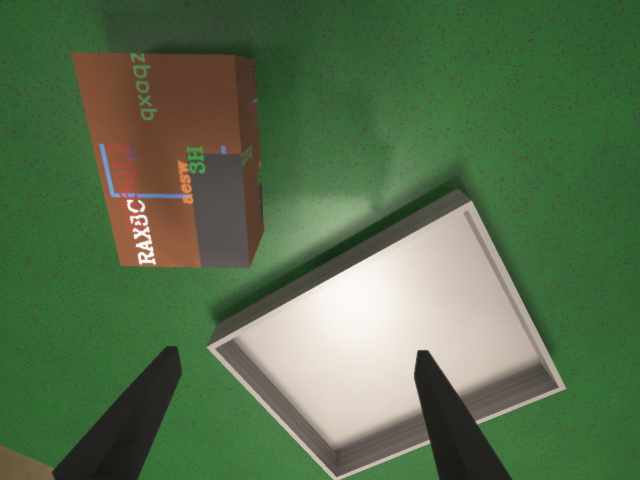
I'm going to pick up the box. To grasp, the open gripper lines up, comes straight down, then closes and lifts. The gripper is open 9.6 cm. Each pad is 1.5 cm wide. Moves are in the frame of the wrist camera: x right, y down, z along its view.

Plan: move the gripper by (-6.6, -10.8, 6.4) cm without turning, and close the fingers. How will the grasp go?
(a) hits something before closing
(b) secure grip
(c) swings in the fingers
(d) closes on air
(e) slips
b

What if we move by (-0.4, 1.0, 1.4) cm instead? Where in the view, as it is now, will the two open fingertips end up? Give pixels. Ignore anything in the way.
(183, 372) and (399, 376)

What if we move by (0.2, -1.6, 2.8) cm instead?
(206, 306) and (405, 309)

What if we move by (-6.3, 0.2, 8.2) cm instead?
(128, 320) and (280, 323)

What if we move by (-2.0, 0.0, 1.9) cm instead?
(152, 345) and (362, 349)
